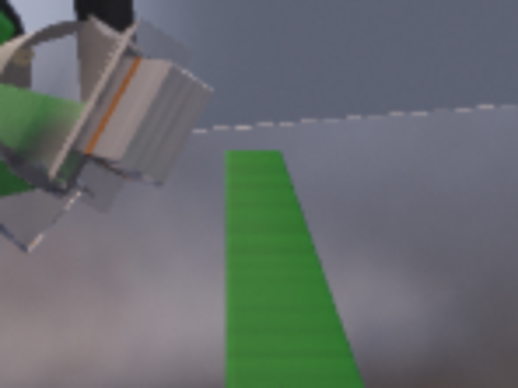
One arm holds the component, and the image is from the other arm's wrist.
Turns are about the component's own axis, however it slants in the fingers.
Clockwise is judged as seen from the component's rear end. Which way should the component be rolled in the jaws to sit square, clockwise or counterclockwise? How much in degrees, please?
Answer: 13.3 degrees counterclockwise
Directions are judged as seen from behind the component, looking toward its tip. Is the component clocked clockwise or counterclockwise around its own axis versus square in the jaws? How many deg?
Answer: 13.3 degrees clockwise
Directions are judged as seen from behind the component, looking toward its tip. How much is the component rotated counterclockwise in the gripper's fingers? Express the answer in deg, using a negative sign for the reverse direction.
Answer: -13.3
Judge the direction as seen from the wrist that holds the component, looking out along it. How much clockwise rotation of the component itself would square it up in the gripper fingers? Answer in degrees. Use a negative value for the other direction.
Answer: -13.3
